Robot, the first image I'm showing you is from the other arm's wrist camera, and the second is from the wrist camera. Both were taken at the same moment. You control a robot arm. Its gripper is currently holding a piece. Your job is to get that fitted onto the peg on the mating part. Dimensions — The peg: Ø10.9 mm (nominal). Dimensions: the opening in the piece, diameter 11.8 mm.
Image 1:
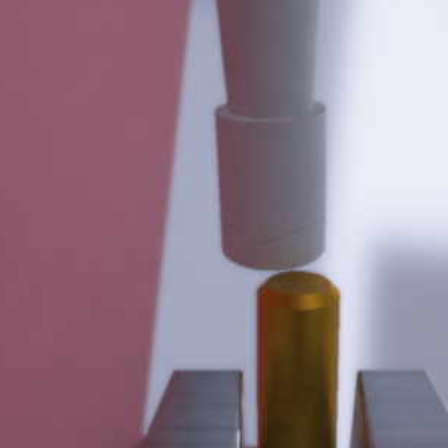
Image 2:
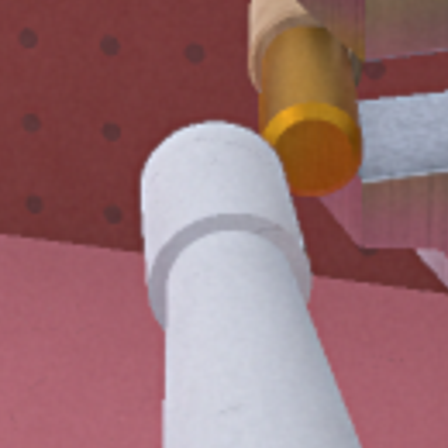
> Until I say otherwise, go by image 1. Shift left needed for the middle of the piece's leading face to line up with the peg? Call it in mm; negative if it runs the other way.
-3.4
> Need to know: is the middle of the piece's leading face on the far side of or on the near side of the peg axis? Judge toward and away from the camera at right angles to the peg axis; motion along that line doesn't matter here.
Far side
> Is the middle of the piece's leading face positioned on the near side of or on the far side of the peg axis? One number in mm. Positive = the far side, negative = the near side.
10.4
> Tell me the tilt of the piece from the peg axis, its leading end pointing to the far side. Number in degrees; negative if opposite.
7
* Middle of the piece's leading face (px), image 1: [273, 247]
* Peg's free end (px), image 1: [298, 282]
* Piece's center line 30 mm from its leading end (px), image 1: [268, 37]
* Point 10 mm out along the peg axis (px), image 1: [299, 206]
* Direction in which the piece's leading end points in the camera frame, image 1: [0.02, 0.95, 0.31]
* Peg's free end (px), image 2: [312, 155]
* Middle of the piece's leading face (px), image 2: [212, 187]
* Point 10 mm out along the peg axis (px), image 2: [315, 196]
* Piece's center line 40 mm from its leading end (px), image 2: [252, 409]
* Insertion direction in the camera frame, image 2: [0.02, -0.39, 0.92]
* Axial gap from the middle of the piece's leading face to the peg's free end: 1.1 mm
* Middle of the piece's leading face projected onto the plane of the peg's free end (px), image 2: [213, 183]
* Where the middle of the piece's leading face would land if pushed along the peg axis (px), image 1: [273, 254]
